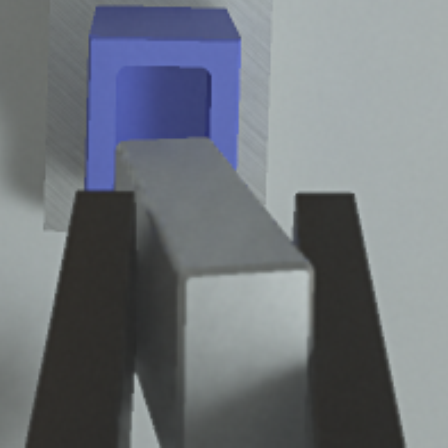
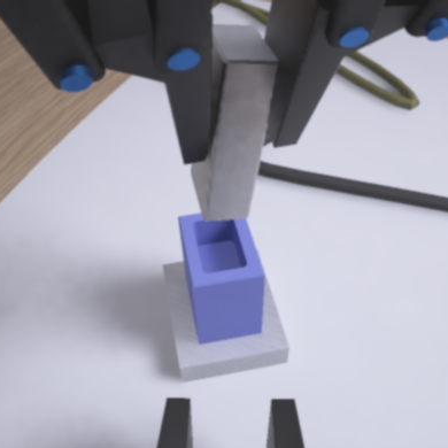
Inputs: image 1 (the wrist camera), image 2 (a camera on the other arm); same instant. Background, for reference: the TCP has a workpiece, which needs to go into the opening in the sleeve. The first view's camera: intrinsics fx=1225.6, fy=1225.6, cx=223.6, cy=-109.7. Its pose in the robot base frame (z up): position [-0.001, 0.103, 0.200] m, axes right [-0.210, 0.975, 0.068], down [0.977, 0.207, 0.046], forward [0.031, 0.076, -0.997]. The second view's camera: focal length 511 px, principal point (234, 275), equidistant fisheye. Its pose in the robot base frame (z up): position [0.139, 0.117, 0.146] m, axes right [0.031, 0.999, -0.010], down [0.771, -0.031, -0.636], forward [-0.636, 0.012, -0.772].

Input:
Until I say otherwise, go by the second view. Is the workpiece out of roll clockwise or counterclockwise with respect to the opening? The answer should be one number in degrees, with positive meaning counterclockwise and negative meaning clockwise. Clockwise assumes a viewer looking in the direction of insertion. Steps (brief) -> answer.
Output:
Across its tip, its midline runs from (198, 196) to (237, 194)
Matched to the opening, that would run from (198, 195) to (237, 194)
So it's rolled about 1° counterclockwise
Answer: 1
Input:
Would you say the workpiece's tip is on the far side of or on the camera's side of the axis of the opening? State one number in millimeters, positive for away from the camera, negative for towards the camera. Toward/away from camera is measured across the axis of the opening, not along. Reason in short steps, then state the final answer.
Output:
The second view: tip at (218, 195), opening at (218, 243)
The first view: tip at (162, 221), opening at (162, 144)
Let g be the gap along the axis, d the offset away from the second view's camera, and s the offset to the right in the second view
s ≈ 0.4 mm
In the second view it looks 12.2 mm out along the axis: 0.68 g + 0.73 d = 12.2
In the first view it looks 8.8 mm out along the axis: 0.25 g - 0.94 d + 0.25 s = 8.8
Solving: g = 21.7 mm, d = -3.5 mm
Answer: -3.5
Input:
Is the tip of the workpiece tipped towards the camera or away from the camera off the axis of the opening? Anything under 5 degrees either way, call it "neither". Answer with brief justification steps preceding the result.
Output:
If it were straight, the workpiece would be seen about 49° from end-on
It's seen about 50° from end-on
Its rear end leans 50 - 49 = 1° away from the camera, so its tip points towards the camera
Answer: neither
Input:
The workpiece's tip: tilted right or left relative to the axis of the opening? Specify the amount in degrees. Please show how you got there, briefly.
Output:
Tip at (218, 195)
30 mm back along its center line: (233, 91)
If it were straight, that would be at (213, 92)
The difference has a component of 20.0 px right
At about 4.64 px/mm, that's 20.0 / 4.64 = 4.3 mm
Its rear end leans asin(4.3 / 30) = 8° that way, so its tip points left
Answer: left, 8 degrees
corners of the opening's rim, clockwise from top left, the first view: (116, 65), (212, 67), (207, 222), (112, 221)
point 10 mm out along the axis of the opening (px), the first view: (163, 164)
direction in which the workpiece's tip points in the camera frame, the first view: [-0.21, -0.05, 0.98]
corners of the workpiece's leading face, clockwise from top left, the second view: (192, 173), (229, 172), (246, 218), (205, 221)
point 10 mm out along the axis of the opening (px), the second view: (217, 218)
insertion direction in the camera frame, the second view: [0.01, 0.64, 0.77]
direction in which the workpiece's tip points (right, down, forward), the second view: [-0.13, 0.65, 0.75]
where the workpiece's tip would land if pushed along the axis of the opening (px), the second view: (220, 252)
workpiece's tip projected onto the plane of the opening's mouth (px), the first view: (159, 170)
